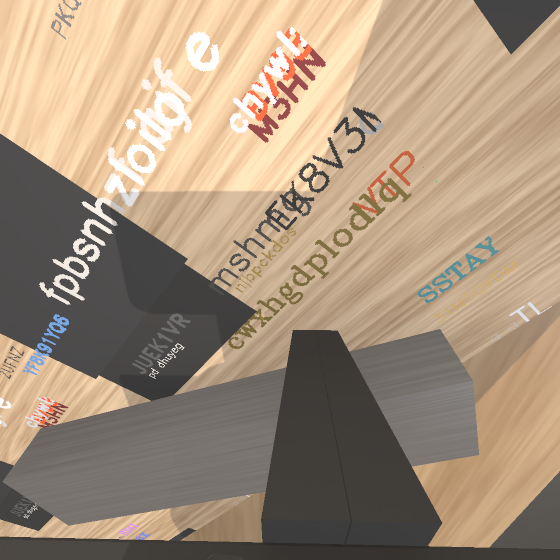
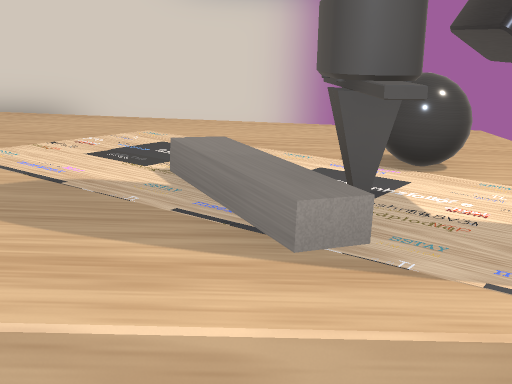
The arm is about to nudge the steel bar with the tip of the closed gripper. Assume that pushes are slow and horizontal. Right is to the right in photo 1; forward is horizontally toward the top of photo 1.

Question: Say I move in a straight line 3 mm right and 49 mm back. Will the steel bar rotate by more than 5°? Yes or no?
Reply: Yes
